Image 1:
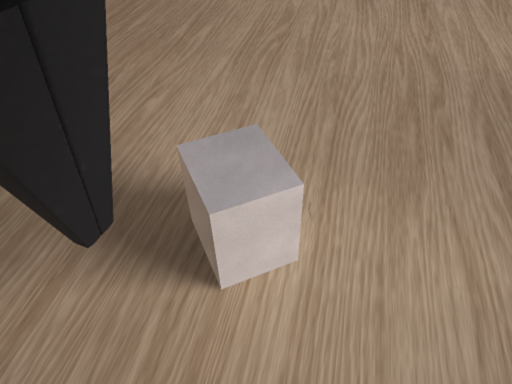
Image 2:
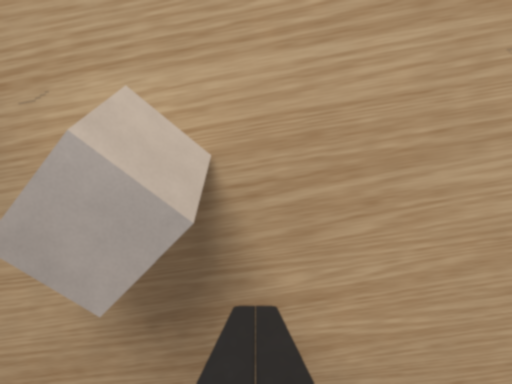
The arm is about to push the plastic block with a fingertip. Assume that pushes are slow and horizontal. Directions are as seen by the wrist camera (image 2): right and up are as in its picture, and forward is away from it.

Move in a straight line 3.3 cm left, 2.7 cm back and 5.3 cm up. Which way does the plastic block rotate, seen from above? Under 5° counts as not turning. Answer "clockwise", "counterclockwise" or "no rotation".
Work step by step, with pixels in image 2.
The push goes from (255, 311) to (138, 154).
In image 2, it goes mostly up.
The center of mass is at (113, 194). Projected to the push's height, it's at (100, 213).
The push's line passes right of the center of mass.
Pushing up, right of the center of mass, turns it counterclockwise.
Answer: counterclockwise
